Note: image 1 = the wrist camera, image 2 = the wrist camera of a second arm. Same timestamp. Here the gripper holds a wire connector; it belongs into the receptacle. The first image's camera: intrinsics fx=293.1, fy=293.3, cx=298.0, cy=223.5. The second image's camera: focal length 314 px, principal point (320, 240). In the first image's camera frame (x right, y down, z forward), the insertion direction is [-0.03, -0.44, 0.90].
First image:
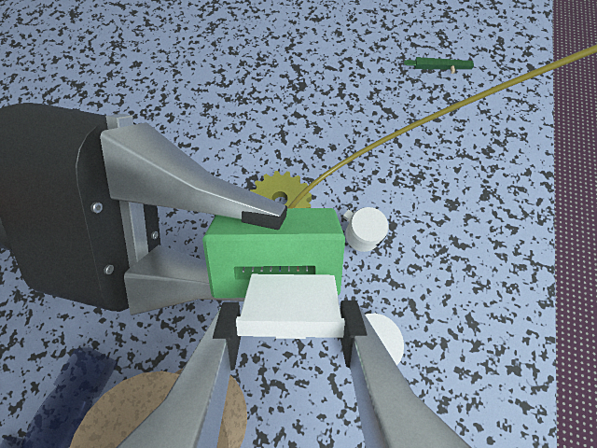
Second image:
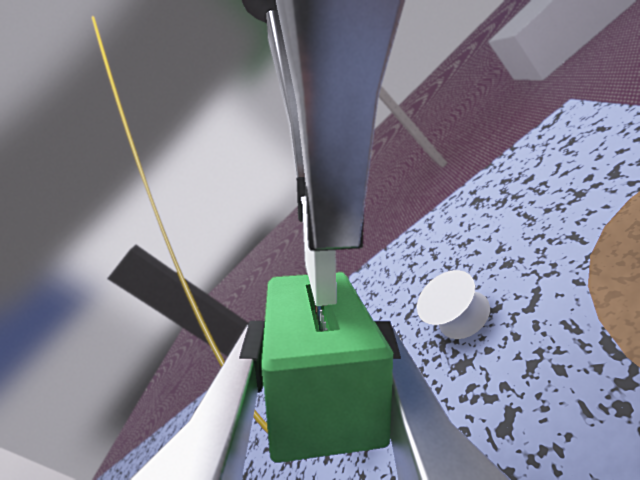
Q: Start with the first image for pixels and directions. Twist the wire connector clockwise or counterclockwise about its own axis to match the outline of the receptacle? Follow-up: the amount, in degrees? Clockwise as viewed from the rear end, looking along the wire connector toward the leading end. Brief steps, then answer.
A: Across its leading end, its midline runs from (251, 279) to (334, 281)
Matched to the receptacle, that would run from (251, 279) to (334, 281)
So it's rolled about 0°
Final answer: 0°
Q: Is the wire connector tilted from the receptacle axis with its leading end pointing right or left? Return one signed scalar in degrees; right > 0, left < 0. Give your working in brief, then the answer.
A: Leading end at (292, 280)
20 mm back along its center line: (291, 311)
If it were straight, that would be at (293, 312)
The difference has a component of 2.3 px left
At about 2.61 px/mm, that's 2.3 / 2.61 = 0.9 mm
Its rear end leans asin(0.9 / 20) = 3° that way, so its leading end points right
Final answer: 3
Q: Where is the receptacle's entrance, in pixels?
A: (275, 272)
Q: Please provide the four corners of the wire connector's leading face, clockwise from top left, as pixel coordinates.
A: (251, 273), (334, 274), (333, 287), (252, 286)
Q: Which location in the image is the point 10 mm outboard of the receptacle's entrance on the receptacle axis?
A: (274, 286)
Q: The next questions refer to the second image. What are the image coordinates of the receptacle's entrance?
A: (320, 303)
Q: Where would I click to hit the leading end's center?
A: (319, 281)
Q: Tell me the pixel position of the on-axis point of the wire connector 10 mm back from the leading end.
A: (318, 256)
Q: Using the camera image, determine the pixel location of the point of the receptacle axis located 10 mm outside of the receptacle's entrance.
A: (319, 276)
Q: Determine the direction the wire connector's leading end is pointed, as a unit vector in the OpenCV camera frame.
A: [0.04, 0.96, 0.29]
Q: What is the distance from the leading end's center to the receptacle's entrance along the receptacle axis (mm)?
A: 4.9 mm
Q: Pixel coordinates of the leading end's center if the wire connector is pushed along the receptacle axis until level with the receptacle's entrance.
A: (319, 294)
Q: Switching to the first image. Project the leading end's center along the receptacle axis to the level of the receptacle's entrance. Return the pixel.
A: (292, 273)
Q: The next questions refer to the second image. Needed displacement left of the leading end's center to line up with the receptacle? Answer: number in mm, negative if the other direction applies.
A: -0.1
